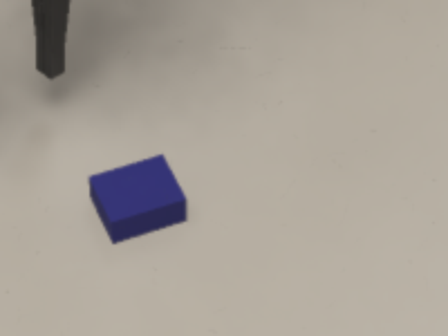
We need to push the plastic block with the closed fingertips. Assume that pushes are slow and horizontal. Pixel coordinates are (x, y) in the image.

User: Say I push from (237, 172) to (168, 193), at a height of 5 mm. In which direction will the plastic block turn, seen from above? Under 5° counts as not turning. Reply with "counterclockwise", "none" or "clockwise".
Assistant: none
